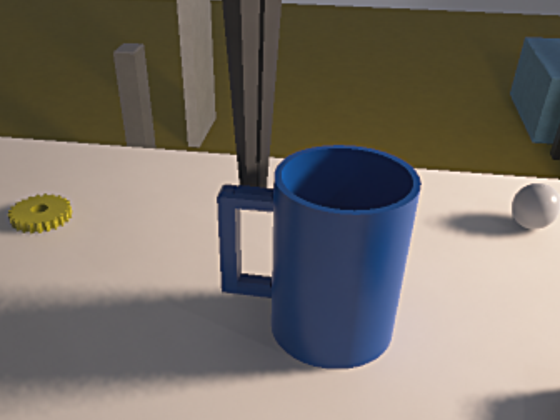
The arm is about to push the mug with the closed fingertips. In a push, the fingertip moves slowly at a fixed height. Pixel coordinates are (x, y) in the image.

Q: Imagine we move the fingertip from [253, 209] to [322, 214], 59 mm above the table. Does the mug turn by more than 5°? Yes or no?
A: Yes
